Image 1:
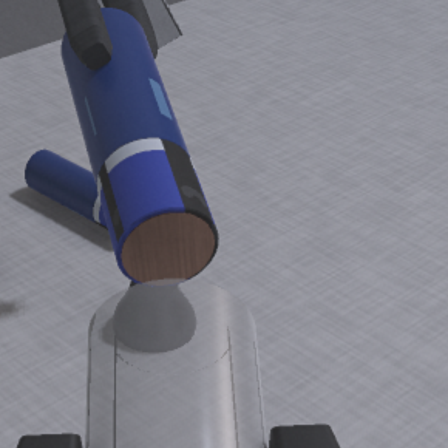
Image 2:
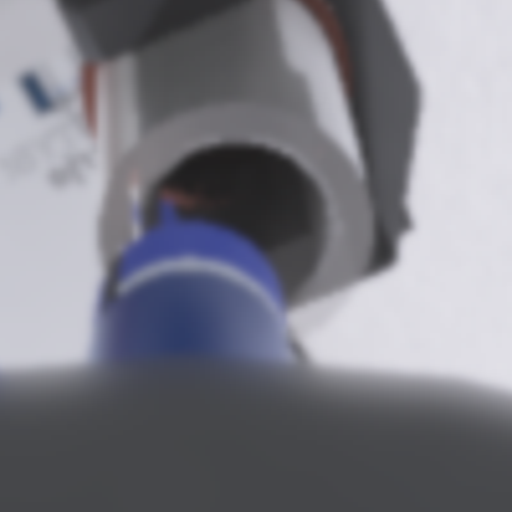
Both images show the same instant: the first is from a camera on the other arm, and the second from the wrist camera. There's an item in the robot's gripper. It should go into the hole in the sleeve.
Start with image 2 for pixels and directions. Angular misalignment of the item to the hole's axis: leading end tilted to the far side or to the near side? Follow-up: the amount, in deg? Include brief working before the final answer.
If it were straight, the item would be seen about 26° from end-on
It's seen about 14° from end-on
Its back end leans 26 - 14 = 12° to the near side, so its leading end points to the far side
Answer: far side, 12 degrees
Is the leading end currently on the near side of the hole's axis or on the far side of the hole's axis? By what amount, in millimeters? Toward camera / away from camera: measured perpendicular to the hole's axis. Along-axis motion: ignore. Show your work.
Image 2: leading end at [189, 313], hole at [235, 232]
Image 1: leading end at [168, 250], hole at [172, 336]
Let g be the gap along the axis, d the offset away from image 2's camera, and s the offset to the right in image 2
s ≈ -4.3 mm
In image 2 it looks 5.6 mm out along the axis: 0.4 g + 0.91 d + 0.02 s = 5.6
In image 1 it looks 11.5 mm out along the axis: 0.77 g + 0.2 d - 0.6 s = 11.5
Solving: g = 11.2 mm, d = 1.3 mm
Answer: far side, 1.3 mm
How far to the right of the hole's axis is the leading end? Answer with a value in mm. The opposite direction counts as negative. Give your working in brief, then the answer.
Leading end at [189, 313], hole at [235, 232]
Gap along the axis ≈ 11.2 mm
Pushed straight in, it lands at [184, 253]
Its miss has a component of 53.4 px left
Scale that way ≈ 12.51 px/mm
Offset = 53.4 / 12.51 = 4.3 mm
Answer: -4.3
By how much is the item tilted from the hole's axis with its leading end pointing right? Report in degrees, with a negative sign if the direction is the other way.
1
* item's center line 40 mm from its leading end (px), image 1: [114, 81]
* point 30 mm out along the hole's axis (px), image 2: [259, 407]
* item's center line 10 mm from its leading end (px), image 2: [189, 348]
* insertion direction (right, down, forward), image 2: [-0.04, -0.39, 0.92]
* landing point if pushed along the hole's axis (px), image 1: [170, 314]
